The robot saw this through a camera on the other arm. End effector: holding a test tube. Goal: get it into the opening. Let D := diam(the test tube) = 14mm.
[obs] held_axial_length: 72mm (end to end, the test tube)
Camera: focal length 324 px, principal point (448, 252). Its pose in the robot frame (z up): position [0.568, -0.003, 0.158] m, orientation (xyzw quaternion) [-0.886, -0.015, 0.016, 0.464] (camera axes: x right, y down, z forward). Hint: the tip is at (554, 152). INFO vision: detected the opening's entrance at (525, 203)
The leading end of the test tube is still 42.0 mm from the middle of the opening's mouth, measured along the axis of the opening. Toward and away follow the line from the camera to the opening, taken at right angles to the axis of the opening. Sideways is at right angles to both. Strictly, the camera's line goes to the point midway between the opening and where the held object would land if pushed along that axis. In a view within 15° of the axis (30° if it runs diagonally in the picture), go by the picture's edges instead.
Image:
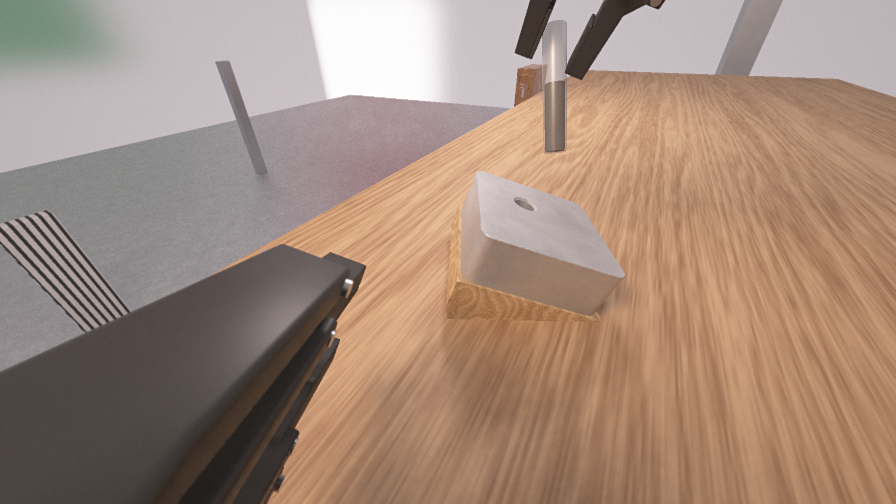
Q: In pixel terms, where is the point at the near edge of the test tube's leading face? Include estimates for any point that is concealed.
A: (553, 152)

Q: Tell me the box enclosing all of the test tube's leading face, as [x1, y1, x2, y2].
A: [544, 151, 565, 154]

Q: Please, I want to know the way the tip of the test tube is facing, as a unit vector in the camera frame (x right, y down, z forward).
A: [0.07, 0.98, 0.20]

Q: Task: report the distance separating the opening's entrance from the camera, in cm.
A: 24.4 cm

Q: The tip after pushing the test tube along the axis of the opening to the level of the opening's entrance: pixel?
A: (525, 209)

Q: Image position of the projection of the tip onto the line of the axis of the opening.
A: (554, 149)

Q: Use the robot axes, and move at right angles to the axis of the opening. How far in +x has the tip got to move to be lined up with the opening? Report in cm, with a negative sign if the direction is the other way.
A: 0.2

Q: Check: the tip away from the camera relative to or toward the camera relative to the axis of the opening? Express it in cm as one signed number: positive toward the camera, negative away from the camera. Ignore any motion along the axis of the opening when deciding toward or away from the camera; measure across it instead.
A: 1.0

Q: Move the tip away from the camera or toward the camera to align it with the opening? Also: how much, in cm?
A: 1.0 cm away

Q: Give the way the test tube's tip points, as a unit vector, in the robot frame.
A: [0.07, -0.39, -0.92]

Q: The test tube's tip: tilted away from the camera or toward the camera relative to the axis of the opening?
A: Toward

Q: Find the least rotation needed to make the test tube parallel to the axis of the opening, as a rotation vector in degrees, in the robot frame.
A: [22, 22, -8]
